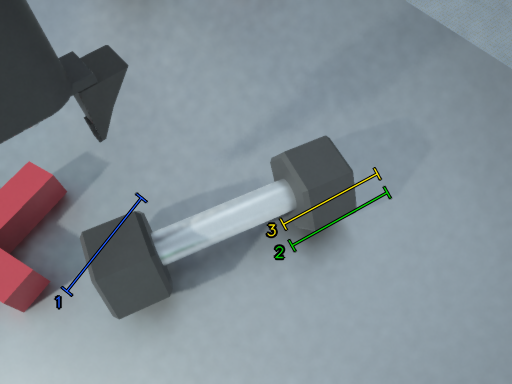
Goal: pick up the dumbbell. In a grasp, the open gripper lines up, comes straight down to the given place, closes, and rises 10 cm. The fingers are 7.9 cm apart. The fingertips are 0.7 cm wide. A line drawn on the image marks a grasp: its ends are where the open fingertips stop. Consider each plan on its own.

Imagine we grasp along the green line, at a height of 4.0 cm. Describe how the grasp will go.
The fingers miss it, and close on air.

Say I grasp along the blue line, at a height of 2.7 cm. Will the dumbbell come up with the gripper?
No

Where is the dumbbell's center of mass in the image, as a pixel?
(225, 220)
